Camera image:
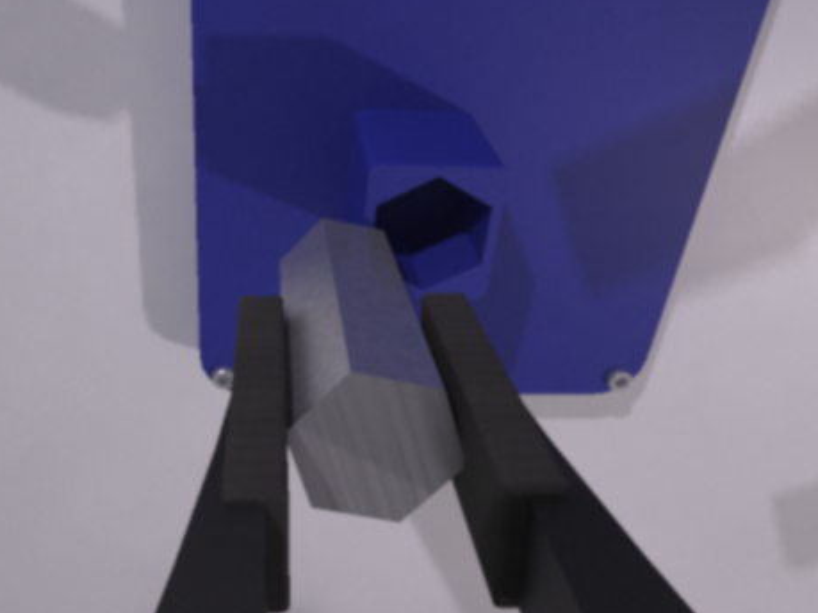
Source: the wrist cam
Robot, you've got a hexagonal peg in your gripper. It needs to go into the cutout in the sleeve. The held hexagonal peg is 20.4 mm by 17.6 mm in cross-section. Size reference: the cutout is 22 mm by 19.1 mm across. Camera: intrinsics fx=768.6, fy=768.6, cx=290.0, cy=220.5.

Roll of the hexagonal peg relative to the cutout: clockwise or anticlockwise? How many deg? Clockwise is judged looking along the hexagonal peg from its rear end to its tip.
Anticlockwise, 19°
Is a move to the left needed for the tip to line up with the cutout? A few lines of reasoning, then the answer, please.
Tip at [339, 273], cutout at [430, 235]
Gap along the axis ≈ 2.4 mm
Pushed straight in, it lands at [338, 265]
Its miss has a component of 96.2 px to the left
Scale that way ≈ 6.02 px/mm
Offset = 96.2 / 6.02 = 16.0 mm
Answer: No
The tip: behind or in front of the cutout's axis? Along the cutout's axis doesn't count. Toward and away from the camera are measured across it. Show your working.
Tip at [339, 273], cutout at [430, 235]
Gap along the axis ≈ 2.4 mm
Pushed straight in, it lands at [338, 265]
Its miss has a component of 5.2 px away from the viewer
Scale that way ≈ 5.03 px/mm
Offset = 5.2 / 5.03 = 1.0 mm
Answer: Behind
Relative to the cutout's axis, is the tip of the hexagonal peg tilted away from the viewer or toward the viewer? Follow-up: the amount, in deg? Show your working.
If it were straight, the hexagonal peg would be seen about 34° from end-on
It's seen about 24° from end-on
Its rear end leans 34 - 24 = 10° toward the viewer, so its tip points away from the viewer
Answer: Away, 10°
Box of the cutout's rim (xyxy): [370, 179, 491, 287]
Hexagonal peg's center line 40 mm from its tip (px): [368, 410]
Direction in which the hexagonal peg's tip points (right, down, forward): [-0.02, -0.34, 0.94]
